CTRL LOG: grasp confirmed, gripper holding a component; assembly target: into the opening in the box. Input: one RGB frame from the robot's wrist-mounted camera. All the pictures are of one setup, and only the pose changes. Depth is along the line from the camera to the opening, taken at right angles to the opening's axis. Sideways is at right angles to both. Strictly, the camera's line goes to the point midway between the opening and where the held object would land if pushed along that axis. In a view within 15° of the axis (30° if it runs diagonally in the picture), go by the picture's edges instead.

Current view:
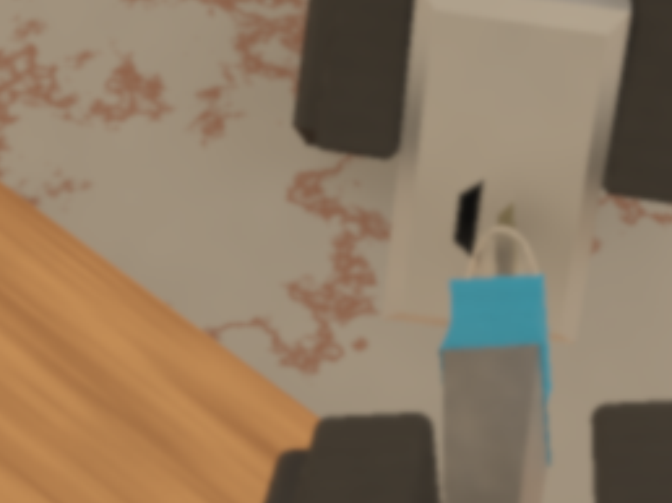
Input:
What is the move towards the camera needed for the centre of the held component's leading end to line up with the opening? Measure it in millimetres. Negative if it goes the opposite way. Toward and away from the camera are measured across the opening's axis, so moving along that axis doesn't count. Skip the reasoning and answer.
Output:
1
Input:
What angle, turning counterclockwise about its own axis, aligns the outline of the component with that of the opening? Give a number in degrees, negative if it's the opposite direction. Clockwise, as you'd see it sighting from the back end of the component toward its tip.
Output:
-12
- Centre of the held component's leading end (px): [508, 236]
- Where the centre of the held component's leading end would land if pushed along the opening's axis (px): [508, 230]

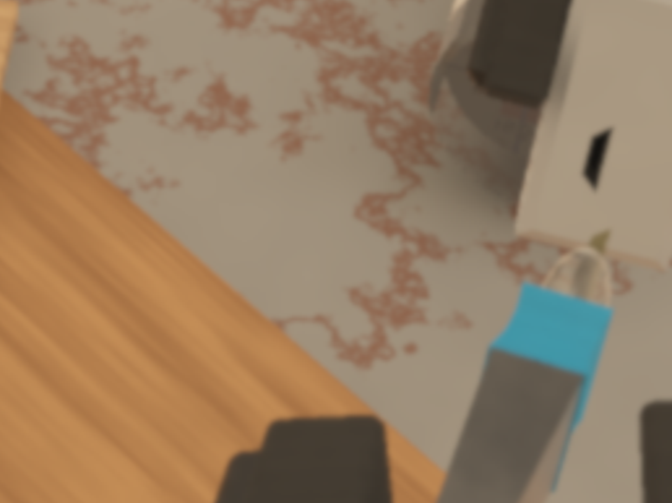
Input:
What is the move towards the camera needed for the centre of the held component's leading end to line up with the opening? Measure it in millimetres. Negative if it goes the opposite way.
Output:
-5
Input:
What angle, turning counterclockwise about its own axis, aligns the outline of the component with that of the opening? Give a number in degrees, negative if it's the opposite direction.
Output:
0
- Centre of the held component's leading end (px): [594, 259]
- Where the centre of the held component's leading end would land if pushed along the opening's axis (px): [603, 116]

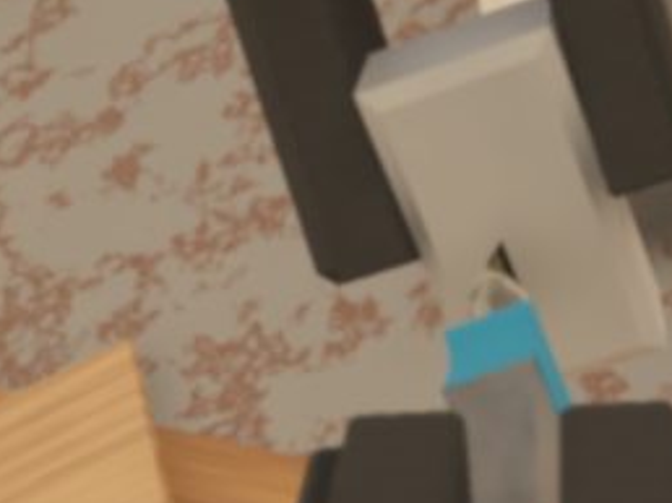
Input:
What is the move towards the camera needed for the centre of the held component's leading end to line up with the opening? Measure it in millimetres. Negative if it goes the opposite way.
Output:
0
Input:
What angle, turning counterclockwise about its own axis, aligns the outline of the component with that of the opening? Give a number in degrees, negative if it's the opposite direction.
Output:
0
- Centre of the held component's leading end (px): [503, 288]
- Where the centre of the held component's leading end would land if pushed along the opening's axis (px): [504, 281]

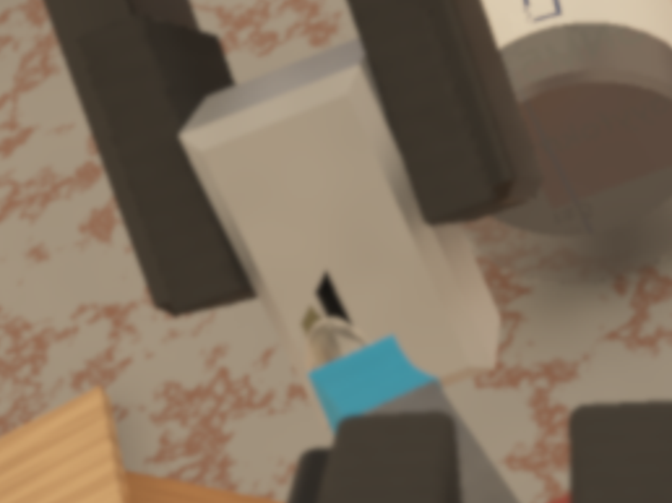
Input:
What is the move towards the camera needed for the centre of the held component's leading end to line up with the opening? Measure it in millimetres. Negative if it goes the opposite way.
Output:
-1
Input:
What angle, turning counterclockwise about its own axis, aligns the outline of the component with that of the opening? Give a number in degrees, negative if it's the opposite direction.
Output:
3
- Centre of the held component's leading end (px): [316, 341]
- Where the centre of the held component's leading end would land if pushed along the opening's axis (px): [331, 296]

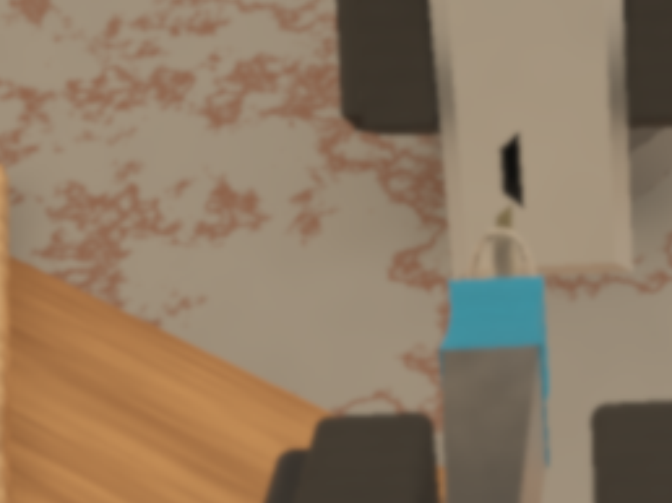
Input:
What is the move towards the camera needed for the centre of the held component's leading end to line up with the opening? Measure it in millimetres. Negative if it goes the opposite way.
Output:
0
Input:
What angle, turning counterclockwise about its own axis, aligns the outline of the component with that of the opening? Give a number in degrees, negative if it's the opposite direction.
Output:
0
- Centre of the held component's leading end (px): [506, 238]
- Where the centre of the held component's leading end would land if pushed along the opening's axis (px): [510, 172]

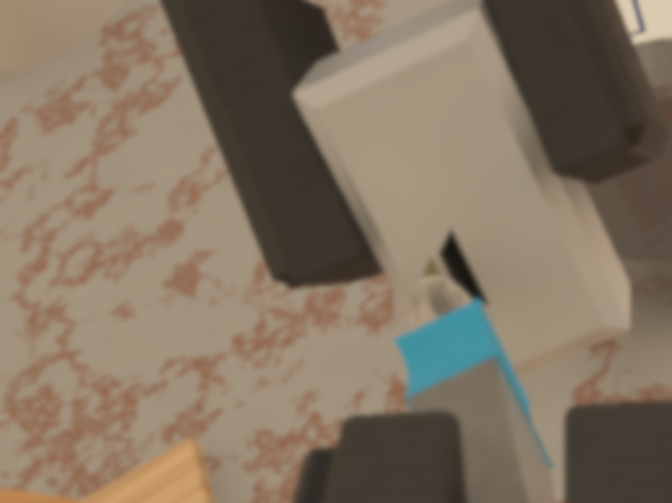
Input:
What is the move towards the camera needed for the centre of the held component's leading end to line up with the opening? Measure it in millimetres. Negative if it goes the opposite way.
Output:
2
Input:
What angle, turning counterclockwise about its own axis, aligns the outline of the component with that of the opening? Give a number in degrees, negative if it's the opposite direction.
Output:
1
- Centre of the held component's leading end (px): [440, 290]
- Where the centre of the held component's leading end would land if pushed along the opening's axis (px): [441, 285]

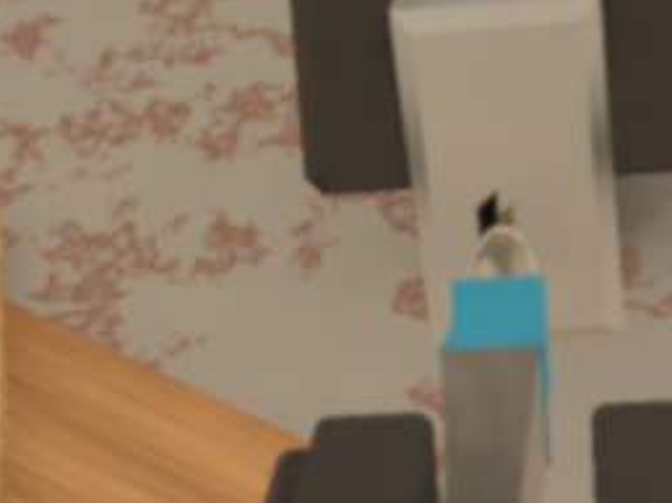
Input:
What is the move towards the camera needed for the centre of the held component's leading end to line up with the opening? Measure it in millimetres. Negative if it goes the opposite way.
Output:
-1
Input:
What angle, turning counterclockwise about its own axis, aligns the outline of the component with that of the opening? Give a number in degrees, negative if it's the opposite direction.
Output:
2
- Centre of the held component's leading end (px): [508, 236]
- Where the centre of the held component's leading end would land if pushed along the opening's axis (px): [508, 223]

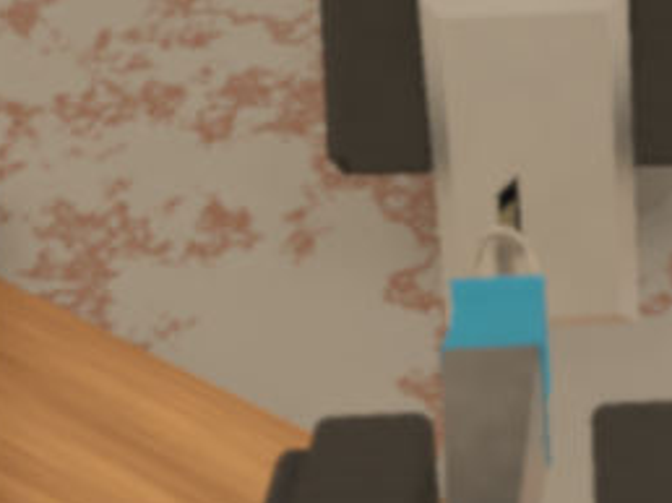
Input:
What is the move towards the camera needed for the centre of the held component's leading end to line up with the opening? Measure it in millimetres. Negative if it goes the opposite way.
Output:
0
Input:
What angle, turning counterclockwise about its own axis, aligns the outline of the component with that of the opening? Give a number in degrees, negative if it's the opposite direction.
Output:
0
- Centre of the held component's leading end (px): [508, 236]
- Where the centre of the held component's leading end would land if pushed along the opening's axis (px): [509, 217]
